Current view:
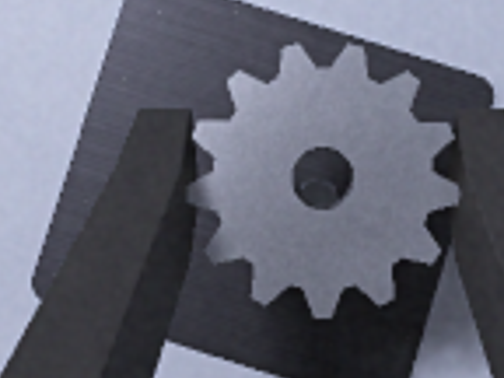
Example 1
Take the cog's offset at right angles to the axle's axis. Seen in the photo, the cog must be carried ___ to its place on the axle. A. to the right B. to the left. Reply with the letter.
B

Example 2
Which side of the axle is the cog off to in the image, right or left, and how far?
Right, 1 mm

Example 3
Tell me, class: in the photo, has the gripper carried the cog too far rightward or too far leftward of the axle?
It has carried it too far rightward.

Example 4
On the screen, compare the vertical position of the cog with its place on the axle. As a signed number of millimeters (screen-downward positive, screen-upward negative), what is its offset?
-6 mm

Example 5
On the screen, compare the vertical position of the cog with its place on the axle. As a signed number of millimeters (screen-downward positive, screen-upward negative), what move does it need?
+6 mm
